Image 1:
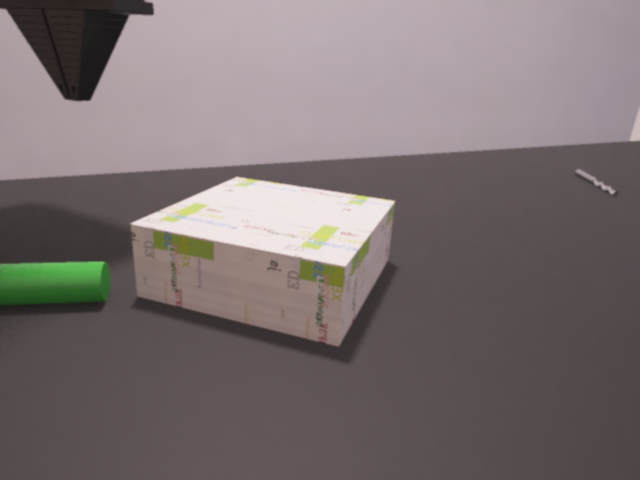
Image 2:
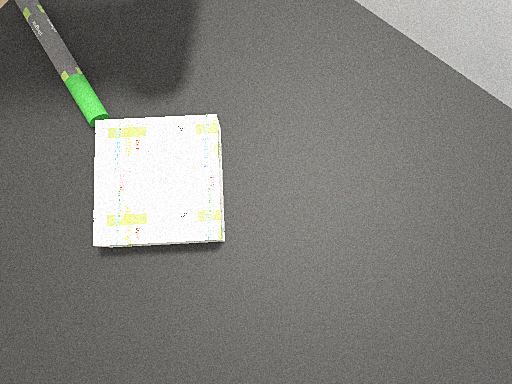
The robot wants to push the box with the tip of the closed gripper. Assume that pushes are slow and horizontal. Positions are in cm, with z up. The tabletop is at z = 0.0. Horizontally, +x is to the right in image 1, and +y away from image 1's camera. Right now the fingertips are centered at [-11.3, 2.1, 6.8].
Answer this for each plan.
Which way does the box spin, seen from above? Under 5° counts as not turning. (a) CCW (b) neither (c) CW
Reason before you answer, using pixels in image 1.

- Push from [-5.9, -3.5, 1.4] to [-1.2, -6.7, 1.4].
Center of mass: [277, 244]
Path: [147, 229] to [231, 259]
Looking along the push, its line passes 2.2 cm right of the center of mass.
Pushing on the right turns it counterclockwise.
Answer: a
